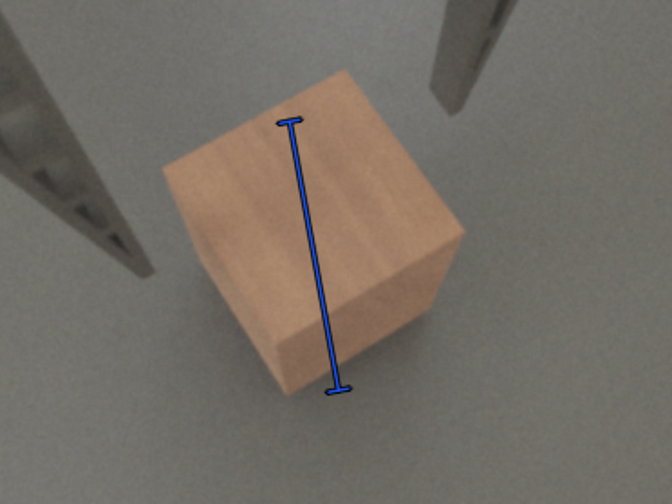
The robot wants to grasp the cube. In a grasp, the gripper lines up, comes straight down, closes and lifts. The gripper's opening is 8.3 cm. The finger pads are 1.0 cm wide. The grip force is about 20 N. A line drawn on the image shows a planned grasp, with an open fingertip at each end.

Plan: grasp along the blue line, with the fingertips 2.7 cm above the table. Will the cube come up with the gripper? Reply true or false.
true
